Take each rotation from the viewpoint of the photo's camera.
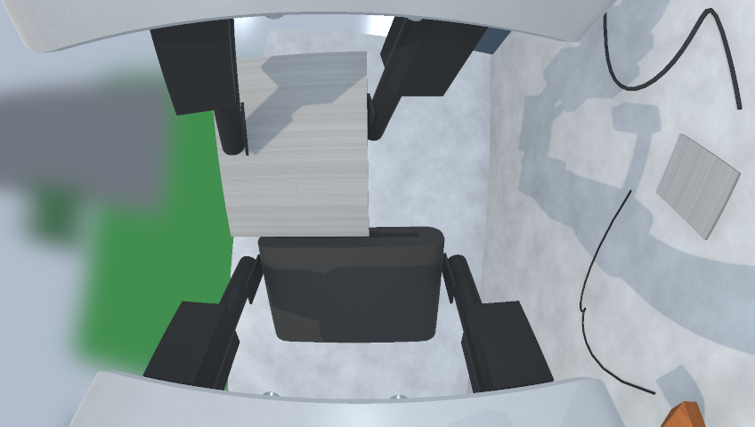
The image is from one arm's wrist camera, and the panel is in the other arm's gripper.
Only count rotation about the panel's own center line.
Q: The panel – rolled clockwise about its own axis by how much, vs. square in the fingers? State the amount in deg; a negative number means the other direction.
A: +19.7
